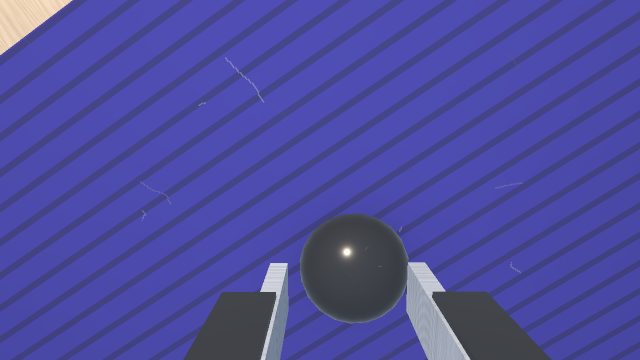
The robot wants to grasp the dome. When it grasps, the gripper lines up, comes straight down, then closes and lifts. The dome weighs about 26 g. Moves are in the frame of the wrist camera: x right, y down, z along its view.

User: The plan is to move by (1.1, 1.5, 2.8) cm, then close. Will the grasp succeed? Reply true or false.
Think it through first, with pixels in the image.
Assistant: Open fingertips: (316, 301) and (415, 301)
Their height above the table: 2.1 cm
Way in: clear.
The fingers overlap it by 0.6 cm from their tips.
They meet a corner or a slope.
That's too steep for friction to hold.
Answer: false

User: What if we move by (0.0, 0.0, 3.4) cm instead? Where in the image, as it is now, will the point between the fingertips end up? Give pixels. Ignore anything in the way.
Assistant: (342, 266)

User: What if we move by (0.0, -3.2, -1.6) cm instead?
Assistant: (350, 206)

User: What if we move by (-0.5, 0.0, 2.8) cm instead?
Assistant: (332, 269)

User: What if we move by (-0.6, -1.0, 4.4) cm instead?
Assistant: (329, 241)

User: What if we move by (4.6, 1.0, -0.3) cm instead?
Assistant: (468, 313)

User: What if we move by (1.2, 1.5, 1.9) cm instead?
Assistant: (372, 307)

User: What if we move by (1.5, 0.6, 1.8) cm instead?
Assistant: (379, 287)
